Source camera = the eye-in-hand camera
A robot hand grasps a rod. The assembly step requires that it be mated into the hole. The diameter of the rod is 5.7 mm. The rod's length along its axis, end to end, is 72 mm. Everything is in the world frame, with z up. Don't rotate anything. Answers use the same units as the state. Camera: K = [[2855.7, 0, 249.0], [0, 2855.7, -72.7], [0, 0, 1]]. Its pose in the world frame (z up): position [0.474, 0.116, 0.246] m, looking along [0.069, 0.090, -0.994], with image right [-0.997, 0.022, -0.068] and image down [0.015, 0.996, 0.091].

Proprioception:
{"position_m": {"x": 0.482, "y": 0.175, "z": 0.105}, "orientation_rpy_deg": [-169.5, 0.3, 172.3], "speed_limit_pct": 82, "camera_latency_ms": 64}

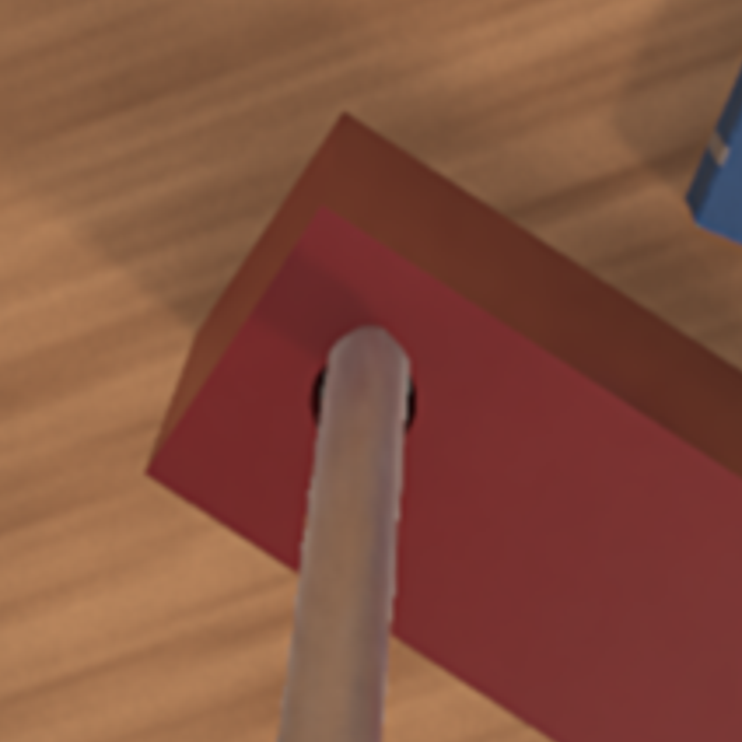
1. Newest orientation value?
[-169.5, 0.3, 172.3]
